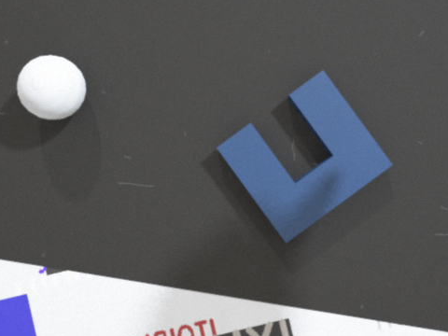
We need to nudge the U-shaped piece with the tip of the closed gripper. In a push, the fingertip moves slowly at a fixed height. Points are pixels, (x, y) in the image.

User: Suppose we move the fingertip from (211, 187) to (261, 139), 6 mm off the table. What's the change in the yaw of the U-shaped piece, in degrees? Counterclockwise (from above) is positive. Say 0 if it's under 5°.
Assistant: -24
